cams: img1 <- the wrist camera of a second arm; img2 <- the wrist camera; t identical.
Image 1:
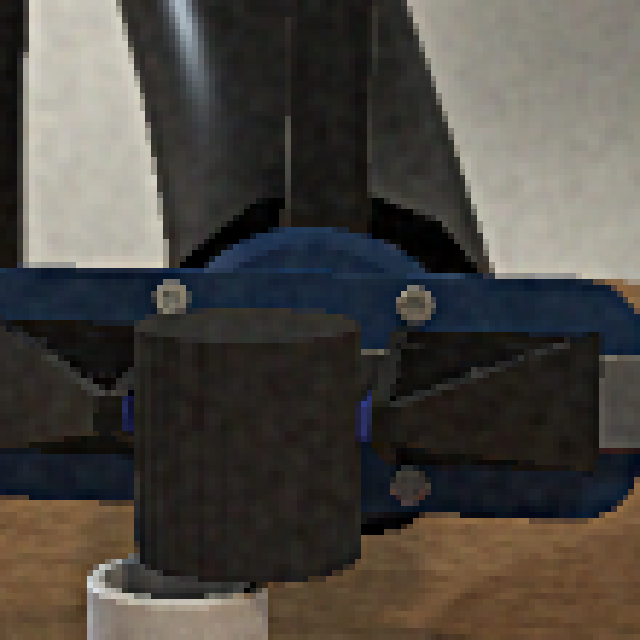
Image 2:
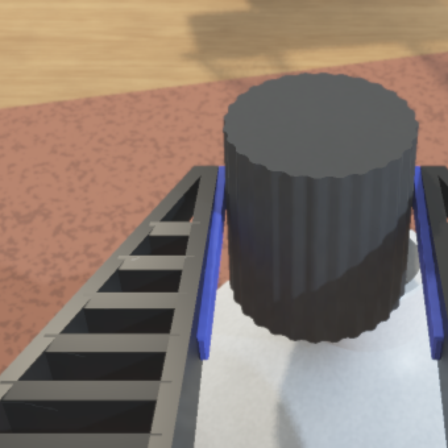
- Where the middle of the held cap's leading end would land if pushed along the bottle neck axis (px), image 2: x=317, y=282
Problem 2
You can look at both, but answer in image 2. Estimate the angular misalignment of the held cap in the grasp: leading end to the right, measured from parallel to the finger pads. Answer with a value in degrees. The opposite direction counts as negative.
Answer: -1
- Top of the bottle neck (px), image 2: x=366, y=256
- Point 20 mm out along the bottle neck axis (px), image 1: x=177, y=410
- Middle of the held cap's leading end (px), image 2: x=317, y=276
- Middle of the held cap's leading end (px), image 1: x=246, y=556
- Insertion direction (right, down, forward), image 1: [0.01, 0.98, 0.22]
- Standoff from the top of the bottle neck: 1 mm
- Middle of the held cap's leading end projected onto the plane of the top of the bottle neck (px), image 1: x=246, y=565
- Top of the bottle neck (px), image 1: x=176, y=577
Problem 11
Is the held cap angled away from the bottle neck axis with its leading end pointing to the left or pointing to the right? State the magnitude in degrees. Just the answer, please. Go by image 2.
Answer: Left, 1 deg
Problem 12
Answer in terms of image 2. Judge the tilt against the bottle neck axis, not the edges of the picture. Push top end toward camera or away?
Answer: away
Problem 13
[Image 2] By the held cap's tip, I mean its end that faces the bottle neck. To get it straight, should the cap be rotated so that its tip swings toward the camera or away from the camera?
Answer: Toward the camera
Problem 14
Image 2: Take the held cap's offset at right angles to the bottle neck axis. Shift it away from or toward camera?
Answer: Away
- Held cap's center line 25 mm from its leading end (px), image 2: x=320, y=136
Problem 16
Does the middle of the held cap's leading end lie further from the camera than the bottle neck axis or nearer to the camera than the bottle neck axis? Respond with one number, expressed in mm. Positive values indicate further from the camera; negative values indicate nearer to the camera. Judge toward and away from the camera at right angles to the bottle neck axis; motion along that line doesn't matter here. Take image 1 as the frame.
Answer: 5
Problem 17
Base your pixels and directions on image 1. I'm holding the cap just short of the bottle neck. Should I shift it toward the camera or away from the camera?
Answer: I should shift it toward the camera.
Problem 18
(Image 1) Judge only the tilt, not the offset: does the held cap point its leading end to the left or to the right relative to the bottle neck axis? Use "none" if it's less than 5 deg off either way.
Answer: none
